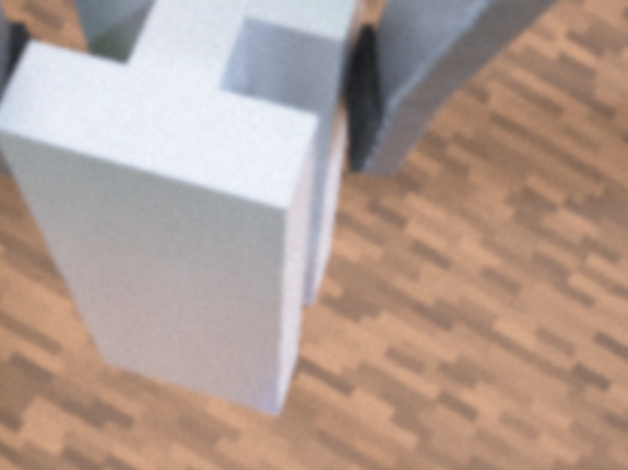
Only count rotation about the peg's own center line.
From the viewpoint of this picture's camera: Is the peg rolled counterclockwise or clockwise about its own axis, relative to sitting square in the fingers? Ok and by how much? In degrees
19 deg clockwise

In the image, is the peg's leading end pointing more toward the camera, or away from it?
away
